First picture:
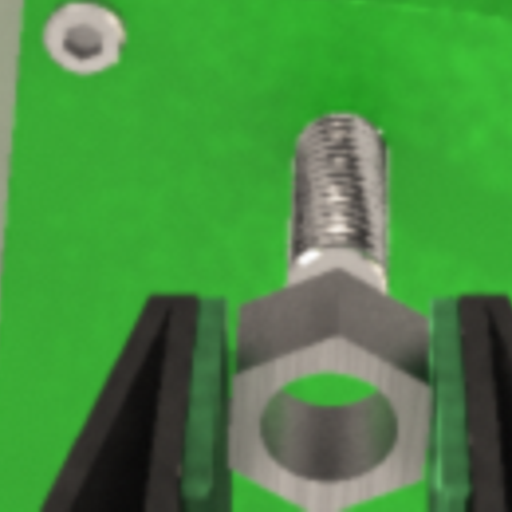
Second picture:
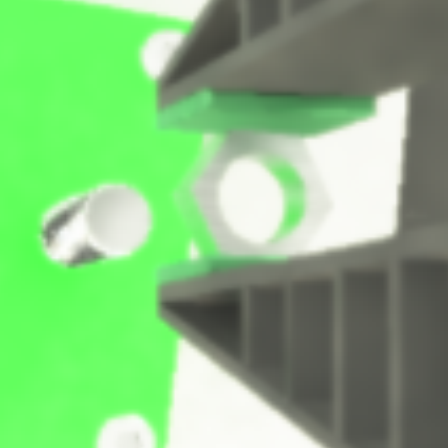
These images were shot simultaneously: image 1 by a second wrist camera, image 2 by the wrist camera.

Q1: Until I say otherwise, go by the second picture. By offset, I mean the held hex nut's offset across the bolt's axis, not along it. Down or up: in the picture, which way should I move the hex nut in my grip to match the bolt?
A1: up
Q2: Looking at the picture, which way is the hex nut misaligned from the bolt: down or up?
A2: Down
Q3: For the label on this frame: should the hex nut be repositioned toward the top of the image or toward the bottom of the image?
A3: Top
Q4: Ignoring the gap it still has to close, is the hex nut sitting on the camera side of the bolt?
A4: No
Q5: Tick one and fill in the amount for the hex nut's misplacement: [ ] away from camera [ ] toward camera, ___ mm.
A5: Away from camera, 7.5 mm
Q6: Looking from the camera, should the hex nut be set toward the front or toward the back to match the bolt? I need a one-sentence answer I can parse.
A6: It should be set toward the front.
